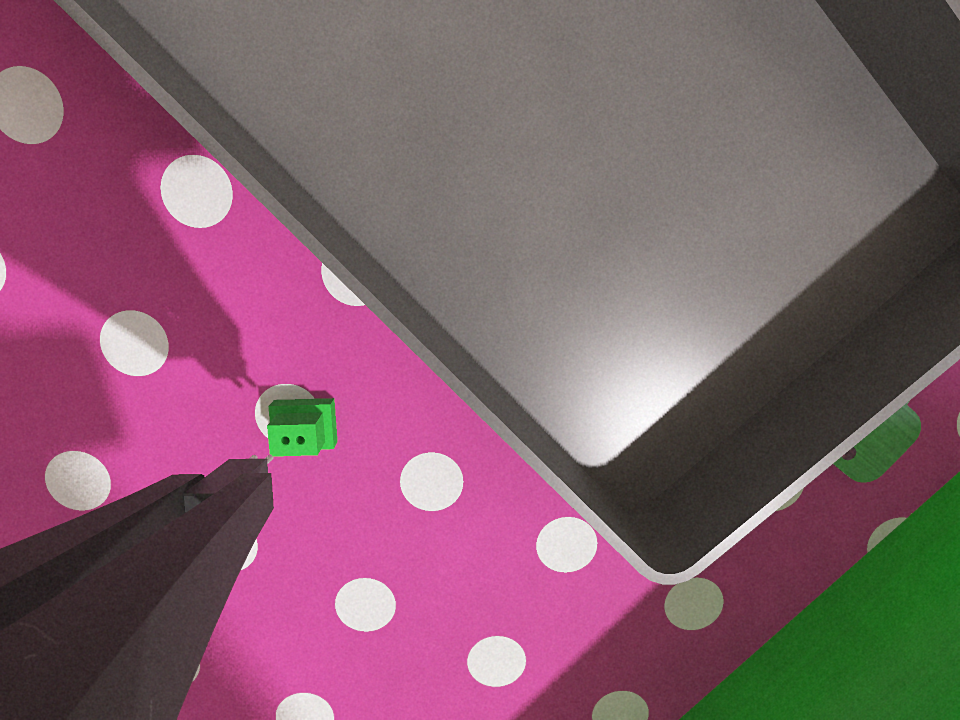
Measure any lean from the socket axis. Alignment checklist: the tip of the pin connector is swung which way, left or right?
right
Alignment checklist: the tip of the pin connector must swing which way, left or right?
left
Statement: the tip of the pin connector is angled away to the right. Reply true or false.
true
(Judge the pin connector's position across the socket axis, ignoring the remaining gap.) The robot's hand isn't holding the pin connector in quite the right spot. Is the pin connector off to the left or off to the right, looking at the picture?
It's off to the left.
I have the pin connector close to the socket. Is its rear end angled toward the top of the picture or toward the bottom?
Top
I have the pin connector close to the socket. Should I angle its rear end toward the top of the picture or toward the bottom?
Bottom
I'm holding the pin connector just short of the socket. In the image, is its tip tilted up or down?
Down
